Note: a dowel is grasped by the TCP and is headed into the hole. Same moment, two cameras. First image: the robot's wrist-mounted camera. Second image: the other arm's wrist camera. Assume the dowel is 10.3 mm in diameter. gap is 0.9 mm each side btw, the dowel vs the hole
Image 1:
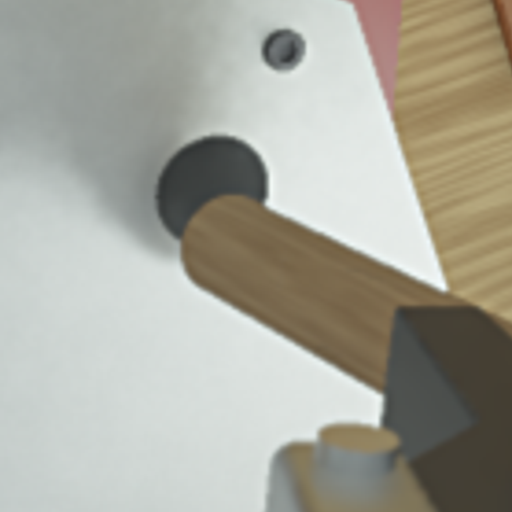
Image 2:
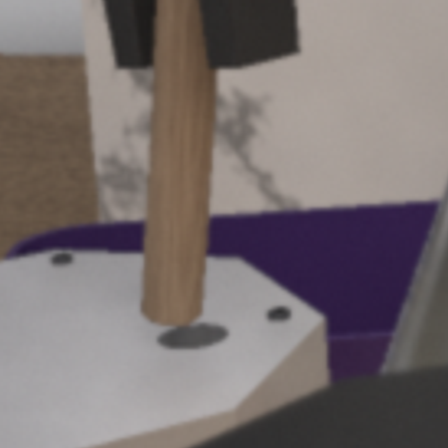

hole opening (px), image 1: [212, 192]
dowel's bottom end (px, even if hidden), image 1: [222, 242]
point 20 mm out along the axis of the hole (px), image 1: [284, 248]
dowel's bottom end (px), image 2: [171, 313]
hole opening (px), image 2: [193, 336]
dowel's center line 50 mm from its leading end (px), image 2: [188, 32]
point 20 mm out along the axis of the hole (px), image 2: [184, 223]
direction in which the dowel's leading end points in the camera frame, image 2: [-0.12, 0.94, 0.31]
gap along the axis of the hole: 5 mm
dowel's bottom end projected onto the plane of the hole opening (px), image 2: [174, 342]
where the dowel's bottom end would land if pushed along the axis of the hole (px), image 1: [205, 228]
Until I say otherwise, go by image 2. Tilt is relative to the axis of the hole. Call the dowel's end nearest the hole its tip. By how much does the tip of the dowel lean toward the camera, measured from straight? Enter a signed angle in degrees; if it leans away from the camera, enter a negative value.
-9°
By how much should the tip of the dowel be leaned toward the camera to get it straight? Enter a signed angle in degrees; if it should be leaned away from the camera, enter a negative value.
9°
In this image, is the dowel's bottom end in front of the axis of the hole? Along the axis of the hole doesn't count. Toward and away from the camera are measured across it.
yes
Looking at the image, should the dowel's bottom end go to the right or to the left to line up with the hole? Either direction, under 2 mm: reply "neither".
right
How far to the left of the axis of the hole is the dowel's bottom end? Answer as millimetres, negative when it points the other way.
3
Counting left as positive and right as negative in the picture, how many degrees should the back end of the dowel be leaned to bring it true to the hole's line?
7°
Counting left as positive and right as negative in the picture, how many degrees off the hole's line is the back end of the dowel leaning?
-7°
